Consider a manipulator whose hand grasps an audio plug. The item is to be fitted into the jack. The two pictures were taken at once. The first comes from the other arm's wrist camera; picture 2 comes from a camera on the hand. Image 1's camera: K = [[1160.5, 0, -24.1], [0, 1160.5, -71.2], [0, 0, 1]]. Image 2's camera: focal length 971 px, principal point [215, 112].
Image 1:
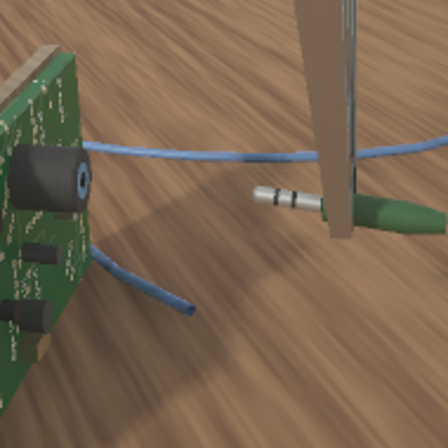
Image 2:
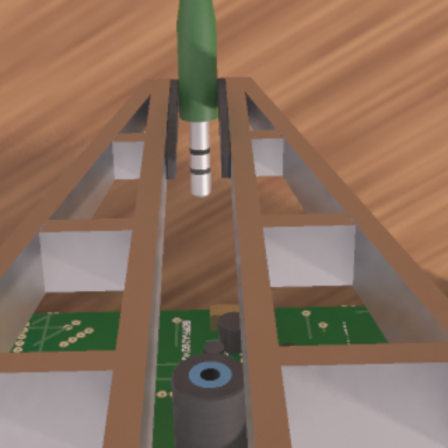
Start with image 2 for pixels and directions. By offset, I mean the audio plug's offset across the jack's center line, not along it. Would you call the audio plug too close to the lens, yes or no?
No

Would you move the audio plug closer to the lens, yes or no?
Yes

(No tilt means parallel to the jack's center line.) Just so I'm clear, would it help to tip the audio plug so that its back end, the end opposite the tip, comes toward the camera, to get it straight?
Yes
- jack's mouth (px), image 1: [82, 180]
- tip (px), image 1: [254, 193]
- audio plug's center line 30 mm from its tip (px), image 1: [406, 217]
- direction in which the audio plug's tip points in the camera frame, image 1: [-0.93, -0.08, 0.35]
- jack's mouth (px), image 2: [210, 374]
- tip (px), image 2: [200, 194]
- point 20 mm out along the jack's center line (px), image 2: [208, 281]
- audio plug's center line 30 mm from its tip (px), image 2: [196, 23]
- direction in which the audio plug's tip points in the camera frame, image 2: [0.02, 0.96, 0.27]
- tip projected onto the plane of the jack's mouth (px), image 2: [205, 371]
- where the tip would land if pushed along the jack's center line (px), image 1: [84, 182]

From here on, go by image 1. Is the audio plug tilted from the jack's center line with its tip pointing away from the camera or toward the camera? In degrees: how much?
toward, 2°

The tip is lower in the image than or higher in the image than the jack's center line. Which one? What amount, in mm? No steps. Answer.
0 mm
